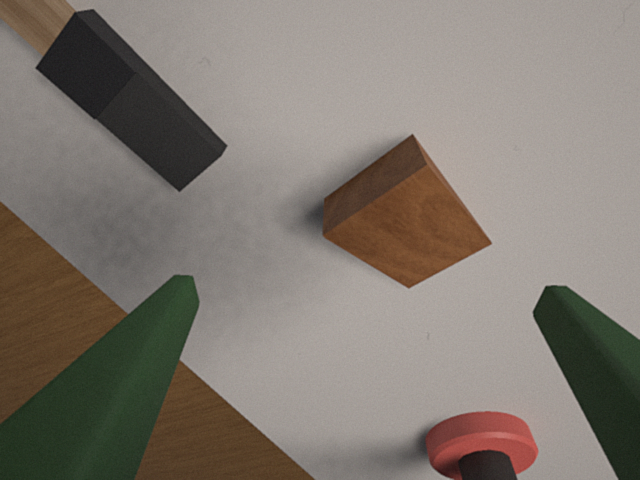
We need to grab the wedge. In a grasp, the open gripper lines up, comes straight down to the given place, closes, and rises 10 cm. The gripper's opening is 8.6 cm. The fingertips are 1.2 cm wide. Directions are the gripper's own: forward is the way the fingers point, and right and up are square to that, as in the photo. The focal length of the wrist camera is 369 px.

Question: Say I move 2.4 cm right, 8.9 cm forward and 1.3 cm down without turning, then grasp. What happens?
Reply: It slips out as the fingers close.
